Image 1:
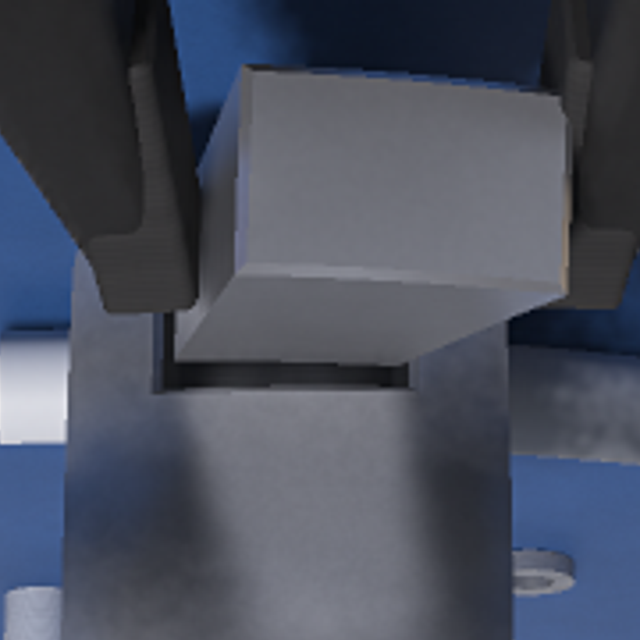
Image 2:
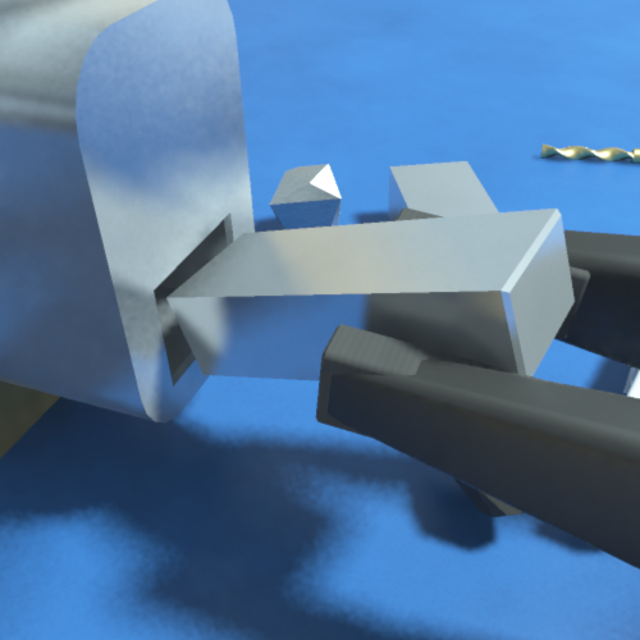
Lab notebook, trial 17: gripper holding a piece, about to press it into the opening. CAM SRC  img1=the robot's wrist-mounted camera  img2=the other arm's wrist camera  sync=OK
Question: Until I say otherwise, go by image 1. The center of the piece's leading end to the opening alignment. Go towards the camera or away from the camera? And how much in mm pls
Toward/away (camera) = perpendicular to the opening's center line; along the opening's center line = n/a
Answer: 0.0 mm
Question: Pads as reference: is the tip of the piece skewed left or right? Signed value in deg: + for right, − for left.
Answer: -10
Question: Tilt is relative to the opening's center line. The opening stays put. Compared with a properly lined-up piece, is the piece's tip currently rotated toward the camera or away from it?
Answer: The tip is rotated 19° away from the camera.
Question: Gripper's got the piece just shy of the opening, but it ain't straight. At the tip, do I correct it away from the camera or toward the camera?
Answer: Toward
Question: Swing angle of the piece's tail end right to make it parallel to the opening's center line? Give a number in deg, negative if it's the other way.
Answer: -8
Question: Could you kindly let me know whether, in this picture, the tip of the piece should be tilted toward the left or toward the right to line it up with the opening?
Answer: The tip should be tilted toward the right.
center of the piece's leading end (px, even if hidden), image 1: [288, 291]
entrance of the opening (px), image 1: [286, 307]
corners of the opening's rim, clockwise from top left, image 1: [165, 237], [408, 236], [410, 383], [161, 385]
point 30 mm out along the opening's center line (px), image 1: [286, 169]
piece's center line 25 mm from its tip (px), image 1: [325, 254]
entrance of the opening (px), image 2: [202, 297]
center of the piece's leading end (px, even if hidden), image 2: [220, 302]
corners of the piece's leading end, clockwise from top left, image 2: [167, 299], [239, 239], [266, 305], [201, 368]
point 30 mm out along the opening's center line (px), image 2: [354, 330]
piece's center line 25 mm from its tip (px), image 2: [332, 300]
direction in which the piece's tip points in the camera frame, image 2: [-0.83, -0.07, 0.55]
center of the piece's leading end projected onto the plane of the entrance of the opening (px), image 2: [201, 298]
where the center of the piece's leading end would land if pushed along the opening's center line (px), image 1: [288, 307]
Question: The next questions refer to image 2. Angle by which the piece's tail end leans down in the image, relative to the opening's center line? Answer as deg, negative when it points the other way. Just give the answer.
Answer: -10
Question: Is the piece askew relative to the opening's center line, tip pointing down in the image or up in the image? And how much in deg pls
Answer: 10° down
